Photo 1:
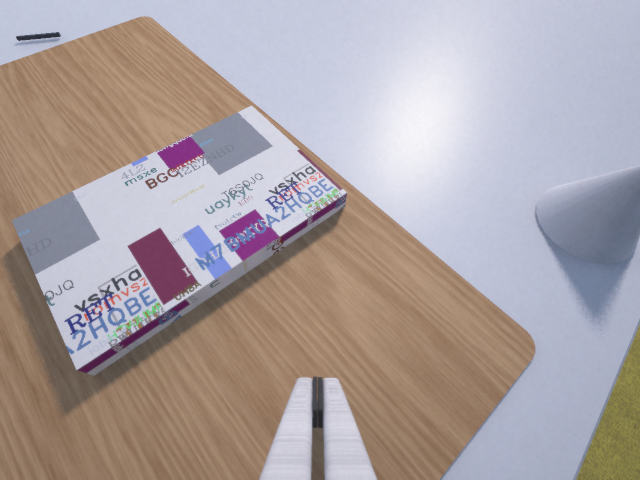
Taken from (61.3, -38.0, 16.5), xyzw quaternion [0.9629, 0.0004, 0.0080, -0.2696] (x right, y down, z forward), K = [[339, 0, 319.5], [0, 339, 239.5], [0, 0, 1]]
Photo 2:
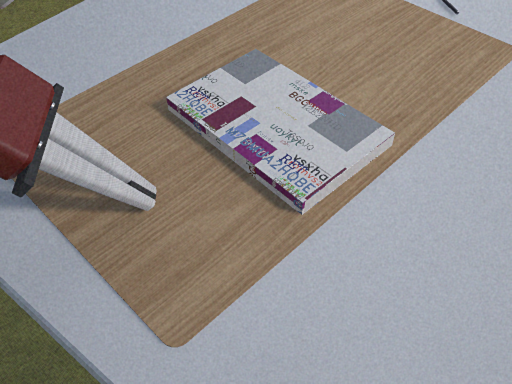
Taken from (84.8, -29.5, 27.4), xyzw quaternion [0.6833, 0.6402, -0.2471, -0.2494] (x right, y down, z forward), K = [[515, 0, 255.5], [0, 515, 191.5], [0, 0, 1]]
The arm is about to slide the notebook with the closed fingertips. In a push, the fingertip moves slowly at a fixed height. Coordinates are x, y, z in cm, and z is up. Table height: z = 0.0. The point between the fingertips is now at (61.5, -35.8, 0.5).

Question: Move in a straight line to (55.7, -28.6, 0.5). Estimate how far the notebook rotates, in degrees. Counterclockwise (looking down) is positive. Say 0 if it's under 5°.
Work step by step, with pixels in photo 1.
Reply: The push goes from (317, 384) to (211, 243).
In photo 1, it goes mostly up.
The center of mass is at (189, 212).
The push's line passes through the center of mass.
Pushing up, through the center of mass, slides it with almost no turn.
Answer: 0
